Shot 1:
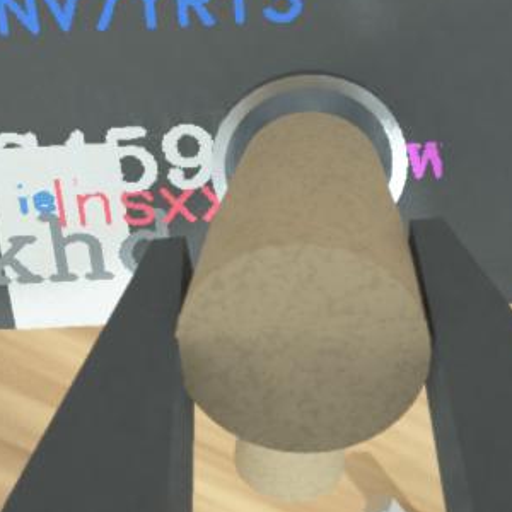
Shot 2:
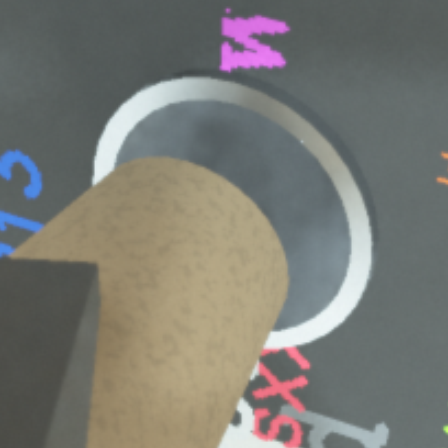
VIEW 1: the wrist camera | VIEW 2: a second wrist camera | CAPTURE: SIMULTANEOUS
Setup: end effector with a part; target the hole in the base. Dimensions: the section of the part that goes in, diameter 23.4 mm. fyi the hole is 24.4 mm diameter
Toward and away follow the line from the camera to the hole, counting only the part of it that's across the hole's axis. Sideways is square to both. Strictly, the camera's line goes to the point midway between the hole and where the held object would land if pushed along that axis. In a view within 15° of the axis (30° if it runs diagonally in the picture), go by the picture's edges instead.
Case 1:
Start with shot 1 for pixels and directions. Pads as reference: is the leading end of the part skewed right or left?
Right

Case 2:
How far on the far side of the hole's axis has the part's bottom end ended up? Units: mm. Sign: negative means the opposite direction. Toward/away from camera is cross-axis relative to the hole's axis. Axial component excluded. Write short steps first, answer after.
Shot 1: leading end at (310, 177), hole at (309, 167)
Shot 2: leading end at (188, 253), hole at (228, 223)
Let g be the gap along the axis, d the offset away from shot 1's camera, and s the offset to the right in shot 1
s ≈ 0.1 mm
In shot 1 it looks 1.4 mm out along the axis: 0.43 g + 0.9 d = 1.4
In shot 2 it looks 4.3 mm out along the axis: 0.64 g - 0.43 d - 0.64 s = 4.3
Solving: g = 6.0 mm, d = -1.3 mm
=> -1.3

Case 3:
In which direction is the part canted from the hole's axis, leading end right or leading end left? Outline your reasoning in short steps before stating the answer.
Leading end at (310, 177)
30 mm back along its center line: (304, 302)
If it were straight, that would be at (324, 302)
The difference has a component of 20.1 px left
At about 9.44 px/mm, that's 20.1 / 9.44 = 2.1 mm
Its back end leans asin(2.1 / 30) = 4° that way, so its leading end points right
=> Right
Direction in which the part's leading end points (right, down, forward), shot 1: [0.04, -0.42, 0.91]
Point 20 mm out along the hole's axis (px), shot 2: (128, 345)
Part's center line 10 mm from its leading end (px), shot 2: (136, 321)
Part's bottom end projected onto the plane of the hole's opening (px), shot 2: (215, 220)
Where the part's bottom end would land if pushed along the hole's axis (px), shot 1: (308, 159)

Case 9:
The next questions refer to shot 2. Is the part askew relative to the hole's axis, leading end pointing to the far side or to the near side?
Near side

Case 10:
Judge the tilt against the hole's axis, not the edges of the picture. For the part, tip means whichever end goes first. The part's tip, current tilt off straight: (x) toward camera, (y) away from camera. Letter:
x
